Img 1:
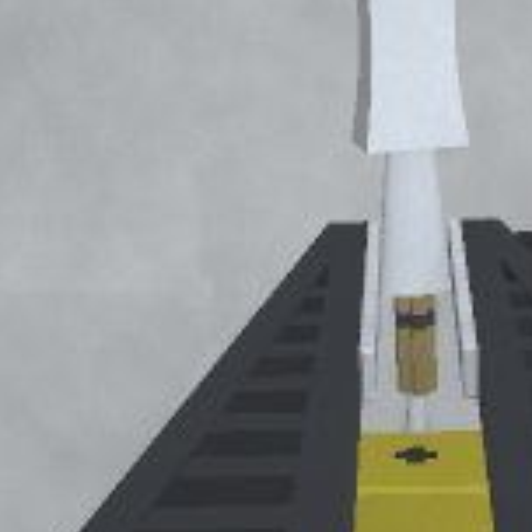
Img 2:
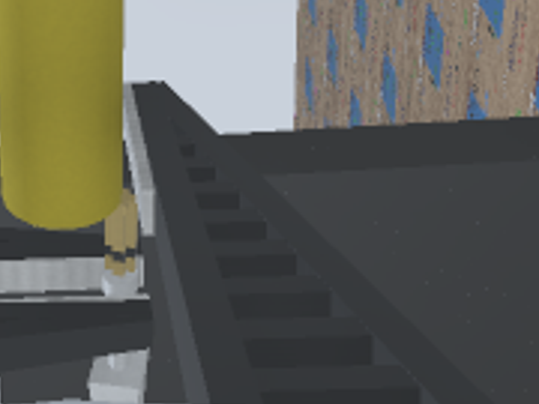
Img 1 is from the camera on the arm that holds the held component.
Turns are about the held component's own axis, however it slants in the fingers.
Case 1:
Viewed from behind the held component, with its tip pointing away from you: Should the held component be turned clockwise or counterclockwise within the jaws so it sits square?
Clockwise
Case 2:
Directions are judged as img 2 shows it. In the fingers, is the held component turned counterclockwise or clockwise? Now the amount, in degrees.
Clockwise, 15 degrees
